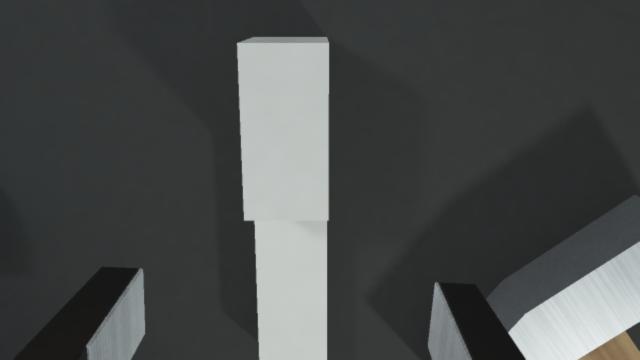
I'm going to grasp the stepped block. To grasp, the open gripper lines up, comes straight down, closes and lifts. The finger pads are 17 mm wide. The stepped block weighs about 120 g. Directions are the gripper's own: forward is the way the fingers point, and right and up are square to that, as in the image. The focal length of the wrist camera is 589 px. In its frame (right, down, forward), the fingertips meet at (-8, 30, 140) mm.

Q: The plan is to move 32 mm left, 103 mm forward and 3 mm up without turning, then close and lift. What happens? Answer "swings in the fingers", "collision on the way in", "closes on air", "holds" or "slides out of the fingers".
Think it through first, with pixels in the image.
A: Open fingertips: (135, 171) and (305, 179)
Their height above the table: 17 mm
Way in: a finger hits the stepped block at (302, 219).
Answer: collision on the way in
